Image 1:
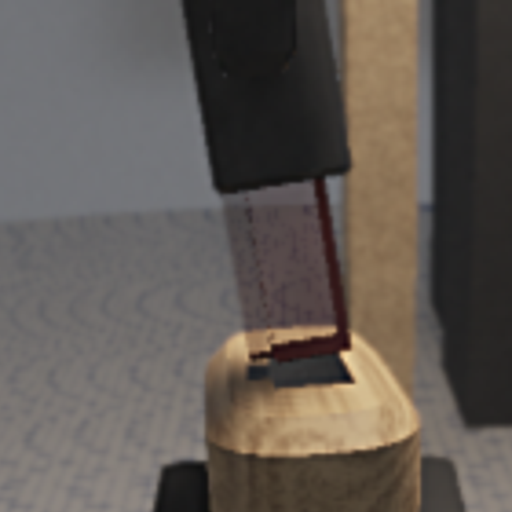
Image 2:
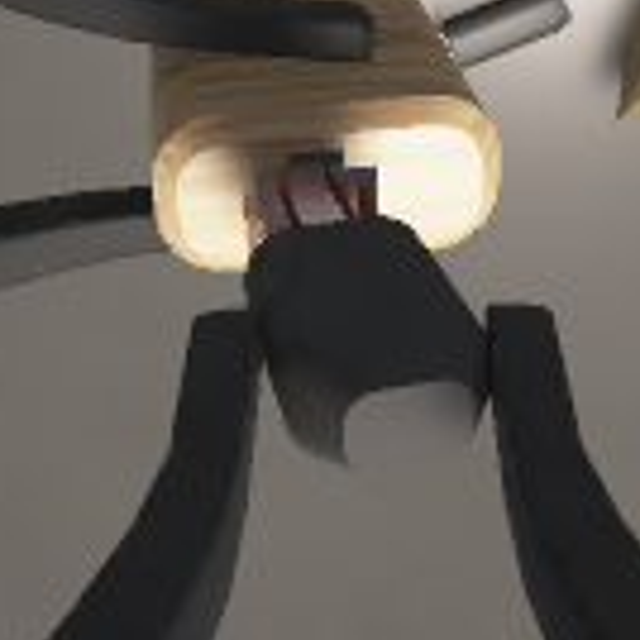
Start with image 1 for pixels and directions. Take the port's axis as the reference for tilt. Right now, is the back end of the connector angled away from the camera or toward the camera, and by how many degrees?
Away from the camera, 5 degrees
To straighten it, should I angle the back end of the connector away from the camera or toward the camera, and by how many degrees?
Toward the camera, 5 degrees
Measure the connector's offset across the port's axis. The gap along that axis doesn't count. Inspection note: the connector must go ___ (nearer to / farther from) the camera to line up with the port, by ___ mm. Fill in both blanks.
Farther from, 1.9 mm
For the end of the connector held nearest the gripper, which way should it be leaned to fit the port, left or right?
right
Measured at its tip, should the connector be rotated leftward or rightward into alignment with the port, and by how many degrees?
Leftward, 7°
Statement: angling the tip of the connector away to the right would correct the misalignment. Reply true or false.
false
